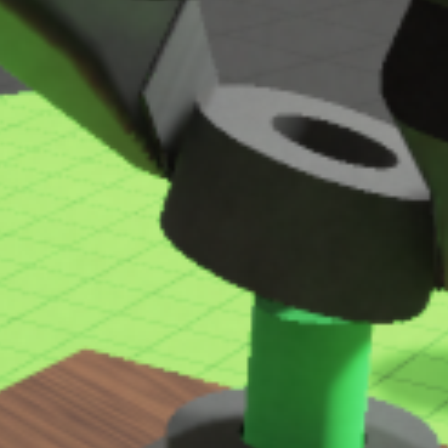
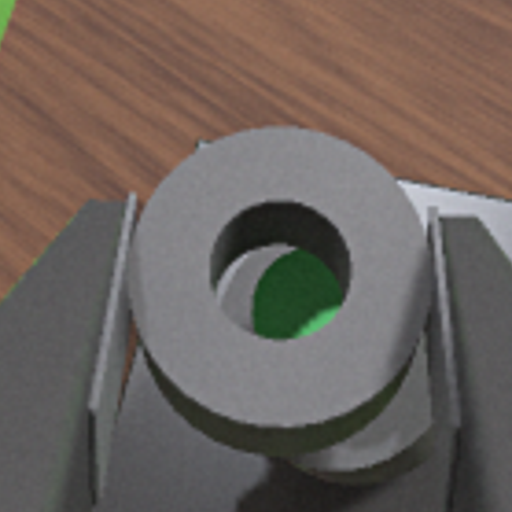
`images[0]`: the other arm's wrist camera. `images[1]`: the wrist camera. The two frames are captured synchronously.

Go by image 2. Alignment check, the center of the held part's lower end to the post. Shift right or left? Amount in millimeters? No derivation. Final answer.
2.6 mm right
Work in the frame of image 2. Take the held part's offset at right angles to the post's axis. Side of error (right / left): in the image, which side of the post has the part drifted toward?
Left
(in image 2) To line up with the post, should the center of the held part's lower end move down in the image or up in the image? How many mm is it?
1.3 mm up
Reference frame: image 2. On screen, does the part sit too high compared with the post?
No
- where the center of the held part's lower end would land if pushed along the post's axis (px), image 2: [288, 318]
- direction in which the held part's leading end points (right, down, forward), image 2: [-0.01, 0.53, 0.85]
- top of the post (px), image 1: [313, 302]
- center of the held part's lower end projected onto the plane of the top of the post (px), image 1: [289, 302]
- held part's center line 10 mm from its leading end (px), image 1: [320, 182]
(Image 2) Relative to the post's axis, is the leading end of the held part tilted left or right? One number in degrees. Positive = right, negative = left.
-14
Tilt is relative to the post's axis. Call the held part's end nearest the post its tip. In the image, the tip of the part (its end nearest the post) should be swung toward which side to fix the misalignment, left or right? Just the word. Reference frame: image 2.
right
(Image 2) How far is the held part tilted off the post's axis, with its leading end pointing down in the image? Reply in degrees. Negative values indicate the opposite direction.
+4
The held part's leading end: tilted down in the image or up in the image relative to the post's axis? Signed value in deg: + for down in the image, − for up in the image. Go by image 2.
+4
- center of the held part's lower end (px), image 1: [292, 262]
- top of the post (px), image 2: [309, 306]
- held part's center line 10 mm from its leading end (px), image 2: [279, 282]
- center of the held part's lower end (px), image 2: [278, 309]
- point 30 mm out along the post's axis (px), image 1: [334, 48]
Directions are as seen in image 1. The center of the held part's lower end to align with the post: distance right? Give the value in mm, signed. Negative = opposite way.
+2.8
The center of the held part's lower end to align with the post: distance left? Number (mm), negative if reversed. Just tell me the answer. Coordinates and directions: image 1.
-2.8
